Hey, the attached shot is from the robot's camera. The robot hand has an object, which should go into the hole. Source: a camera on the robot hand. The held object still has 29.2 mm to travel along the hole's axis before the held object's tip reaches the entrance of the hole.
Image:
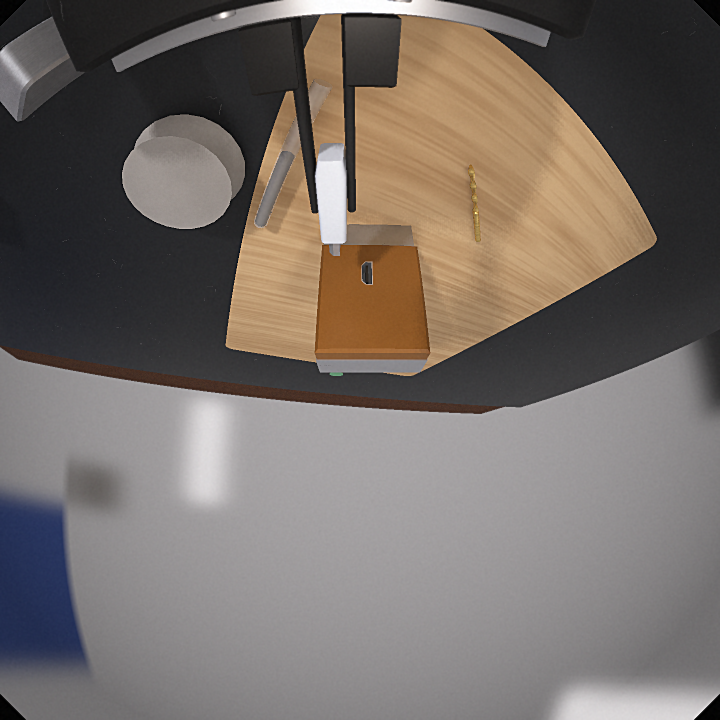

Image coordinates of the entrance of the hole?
(367, 272)

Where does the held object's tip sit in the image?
(335, 244)

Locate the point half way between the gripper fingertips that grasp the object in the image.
(334, 205)

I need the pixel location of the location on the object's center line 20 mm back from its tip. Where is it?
(333, 210)

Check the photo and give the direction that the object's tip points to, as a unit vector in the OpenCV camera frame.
[-0.03, 0.37, 0.93]

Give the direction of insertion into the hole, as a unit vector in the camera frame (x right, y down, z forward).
[-0.01, 0.35, 0.94]

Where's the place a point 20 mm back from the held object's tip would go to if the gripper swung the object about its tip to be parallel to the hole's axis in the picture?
(332, 211)

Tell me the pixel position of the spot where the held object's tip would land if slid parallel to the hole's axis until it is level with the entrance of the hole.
(338, 282)

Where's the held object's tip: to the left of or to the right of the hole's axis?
Left

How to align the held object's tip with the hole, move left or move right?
Right

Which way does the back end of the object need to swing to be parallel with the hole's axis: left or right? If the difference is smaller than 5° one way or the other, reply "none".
none

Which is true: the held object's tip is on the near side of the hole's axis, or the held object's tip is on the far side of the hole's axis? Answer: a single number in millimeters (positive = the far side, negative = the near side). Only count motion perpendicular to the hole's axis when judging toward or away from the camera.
-5.8

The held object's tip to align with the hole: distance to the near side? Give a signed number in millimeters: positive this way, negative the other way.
-5.8

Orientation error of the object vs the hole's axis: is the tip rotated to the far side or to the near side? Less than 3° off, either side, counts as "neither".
neither
